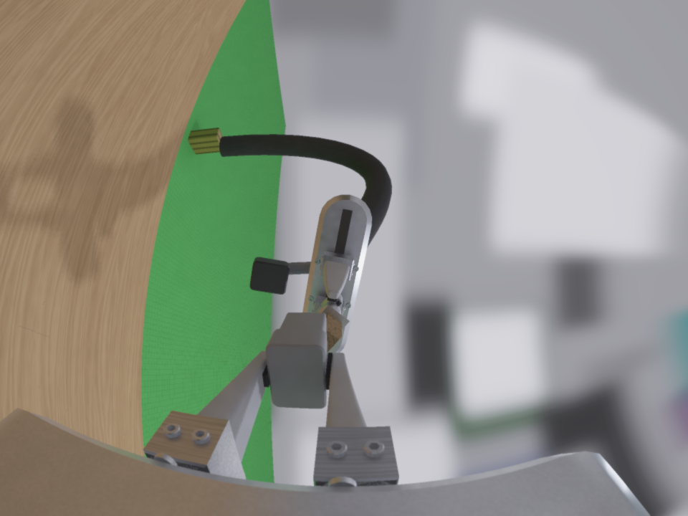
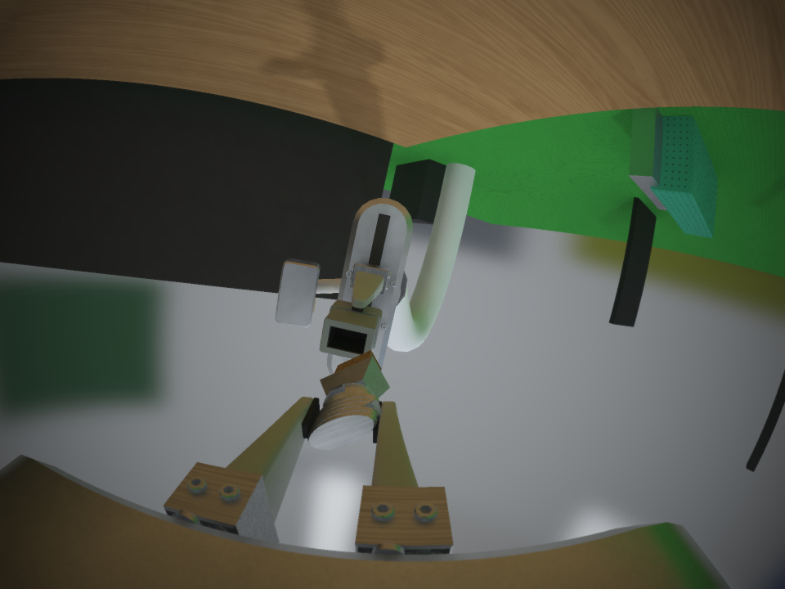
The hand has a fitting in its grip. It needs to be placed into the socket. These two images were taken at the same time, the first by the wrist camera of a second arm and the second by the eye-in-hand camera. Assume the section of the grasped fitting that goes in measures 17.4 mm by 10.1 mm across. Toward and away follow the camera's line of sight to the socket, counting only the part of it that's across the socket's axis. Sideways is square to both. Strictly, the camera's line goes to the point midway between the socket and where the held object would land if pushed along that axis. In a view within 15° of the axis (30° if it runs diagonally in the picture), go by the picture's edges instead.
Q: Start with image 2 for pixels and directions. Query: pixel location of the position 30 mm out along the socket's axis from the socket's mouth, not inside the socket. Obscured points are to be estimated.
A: (335, 364)
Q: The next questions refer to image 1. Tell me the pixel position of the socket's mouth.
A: (307, 337)
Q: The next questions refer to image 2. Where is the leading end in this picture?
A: (360, 364)
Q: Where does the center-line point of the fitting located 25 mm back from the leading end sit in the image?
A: (353, 388)
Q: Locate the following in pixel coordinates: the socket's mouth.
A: (346, 340)
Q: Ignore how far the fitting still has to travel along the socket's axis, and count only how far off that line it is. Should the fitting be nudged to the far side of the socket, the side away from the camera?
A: No
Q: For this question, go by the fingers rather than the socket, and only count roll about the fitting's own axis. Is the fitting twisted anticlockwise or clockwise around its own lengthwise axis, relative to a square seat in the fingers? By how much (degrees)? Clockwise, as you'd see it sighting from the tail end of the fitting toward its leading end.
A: 28° anticlockwise
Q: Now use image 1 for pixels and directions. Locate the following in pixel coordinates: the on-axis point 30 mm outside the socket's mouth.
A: (313, 314)
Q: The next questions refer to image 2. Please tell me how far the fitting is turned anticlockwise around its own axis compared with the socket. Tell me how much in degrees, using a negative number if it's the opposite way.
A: 39
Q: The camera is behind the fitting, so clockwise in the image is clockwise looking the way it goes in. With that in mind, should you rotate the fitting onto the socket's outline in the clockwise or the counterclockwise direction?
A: Rotate it in the clockwise direction.
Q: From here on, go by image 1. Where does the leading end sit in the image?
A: (323, 345)
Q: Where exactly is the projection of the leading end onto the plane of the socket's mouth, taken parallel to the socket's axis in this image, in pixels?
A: (322, 354)
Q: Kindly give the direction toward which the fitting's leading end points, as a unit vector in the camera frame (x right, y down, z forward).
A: [0.00, 0.21, -0.98]
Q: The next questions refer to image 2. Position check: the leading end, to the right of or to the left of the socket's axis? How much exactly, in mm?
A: 9.9 mm right
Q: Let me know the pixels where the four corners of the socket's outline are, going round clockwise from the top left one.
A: (330, 326), (366, 334), (362, 354), (327, 346)
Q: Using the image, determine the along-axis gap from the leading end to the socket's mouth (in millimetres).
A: 10.1
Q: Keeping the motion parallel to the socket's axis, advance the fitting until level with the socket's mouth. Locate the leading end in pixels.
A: (362, 357)
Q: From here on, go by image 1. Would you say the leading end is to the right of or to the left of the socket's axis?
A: right
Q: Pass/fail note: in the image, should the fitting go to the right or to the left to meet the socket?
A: To the left
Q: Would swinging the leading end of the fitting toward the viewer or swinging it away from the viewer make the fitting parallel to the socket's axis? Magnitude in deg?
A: 0°
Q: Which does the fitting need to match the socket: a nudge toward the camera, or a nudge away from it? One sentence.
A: It needs a nudge toward the camera.
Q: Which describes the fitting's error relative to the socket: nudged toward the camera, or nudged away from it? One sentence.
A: It's nudged away from the camera.
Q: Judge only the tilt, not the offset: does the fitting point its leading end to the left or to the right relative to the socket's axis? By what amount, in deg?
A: 0°
